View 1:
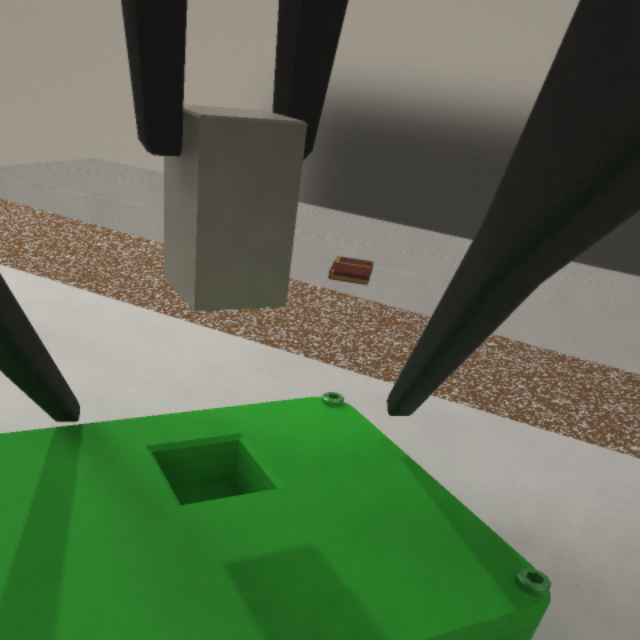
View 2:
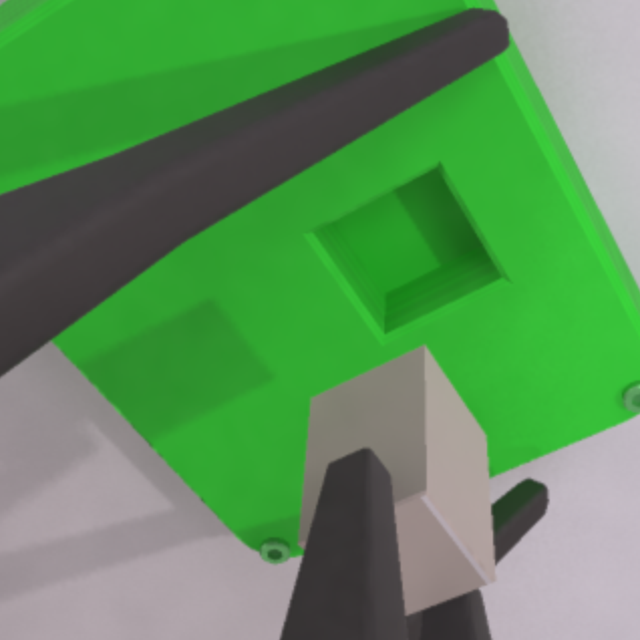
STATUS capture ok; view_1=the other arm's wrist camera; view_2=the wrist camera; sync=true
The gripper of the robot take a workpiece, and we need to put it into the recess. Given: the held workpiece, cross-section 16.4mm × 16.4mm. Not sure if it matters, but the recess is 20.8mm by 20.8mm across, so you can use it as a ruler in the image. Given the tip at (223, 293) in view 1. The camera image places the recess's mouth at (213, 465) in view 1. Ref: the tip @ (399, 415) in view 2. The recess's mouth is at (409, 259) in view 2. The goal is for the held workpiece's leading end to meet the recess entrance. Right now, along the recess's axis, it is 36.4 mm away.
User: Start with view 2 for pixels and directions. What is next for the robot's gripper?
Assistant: It's lined up and straight, so guide it straight in.
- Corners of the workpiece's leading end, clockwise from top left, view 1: (164, 280), (248, 277), (285, 307), (194, 312)
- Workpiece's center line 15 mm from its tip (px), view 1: (228, 198)
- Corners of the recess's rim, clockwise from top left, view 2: (312, 236), (436, 170), (502, 281), (384, 338)
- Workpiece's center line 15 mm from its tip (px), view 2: (399, 494)
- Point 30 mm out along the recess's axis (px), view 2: (410, 383)
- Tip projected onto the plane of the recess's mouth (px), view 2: (400, 260)
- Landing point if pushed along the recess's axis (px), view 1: (213, 469)
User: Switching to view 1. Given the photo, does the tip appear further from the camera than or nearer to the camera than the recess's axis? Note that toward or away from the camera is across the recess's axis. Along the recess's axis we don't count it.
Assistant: Nearer
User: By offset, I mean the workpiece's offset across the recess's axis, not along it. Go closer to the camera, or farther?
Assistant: Farther.
